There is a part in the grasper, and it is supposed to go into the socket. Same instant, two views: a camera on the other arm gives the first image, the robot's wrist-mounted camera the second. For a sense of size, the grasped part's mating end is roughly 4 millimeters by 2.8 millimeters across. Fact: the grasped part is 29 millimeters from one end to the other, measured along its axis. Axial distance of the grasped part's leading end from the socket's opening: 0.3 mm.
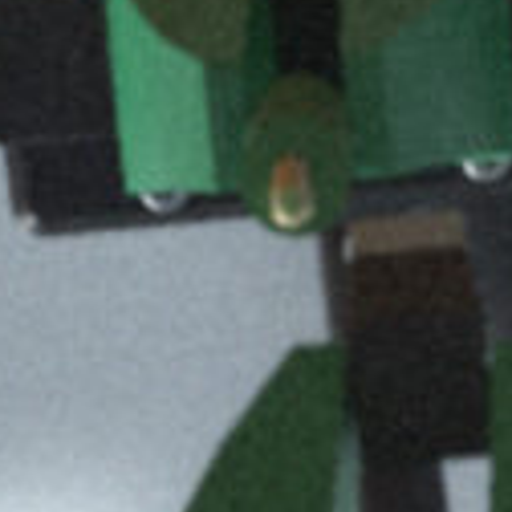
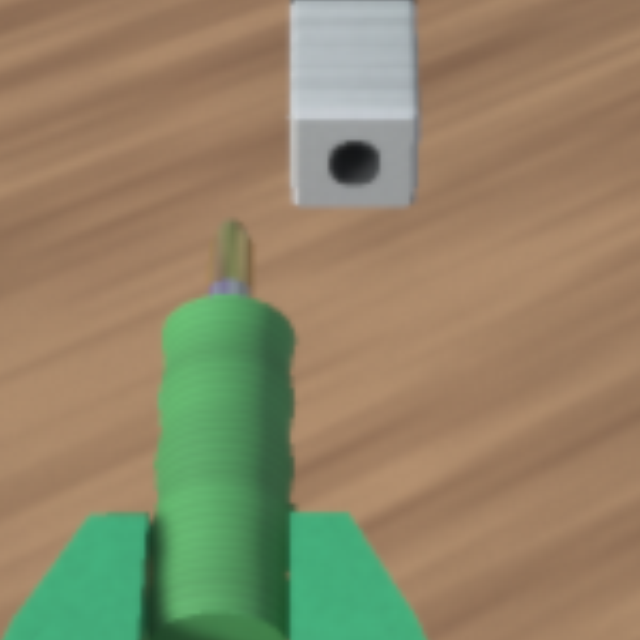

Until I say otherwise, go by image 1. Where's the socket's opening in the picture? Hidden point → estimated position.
(410, 278)
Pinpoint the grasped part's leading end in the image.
(290, 203)
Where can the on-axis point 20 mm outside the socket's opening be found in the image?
(403, 211)
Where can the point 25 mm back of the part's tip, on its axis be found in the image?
(301, 133)
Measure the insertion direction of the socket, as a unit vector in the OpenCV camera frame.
[0.09, 0.17, -0.98]
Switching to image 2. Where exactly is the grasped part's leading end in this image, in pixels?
(232, 229)
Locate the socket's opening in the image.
(354, 163)
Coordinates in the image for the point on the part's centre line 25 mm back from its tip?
(220, 589)
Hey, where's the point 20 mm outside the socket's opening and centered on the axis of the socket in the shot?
(358, 448)
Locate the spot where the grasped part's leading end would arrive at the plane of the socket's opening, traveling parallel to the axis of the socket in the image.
(232, 225)
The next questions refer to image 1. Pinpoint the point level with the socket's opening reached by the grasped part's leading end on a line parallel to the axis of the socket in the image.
(290, 204)
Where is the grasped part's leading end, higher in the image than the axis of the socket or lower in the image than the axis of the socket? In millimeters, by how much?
higher, 5 mm
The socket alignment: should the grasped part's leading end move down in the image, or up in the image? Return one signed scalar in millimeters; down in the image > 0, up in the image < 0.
5
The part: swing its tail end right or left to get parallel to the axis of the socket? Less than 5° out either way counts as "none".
none
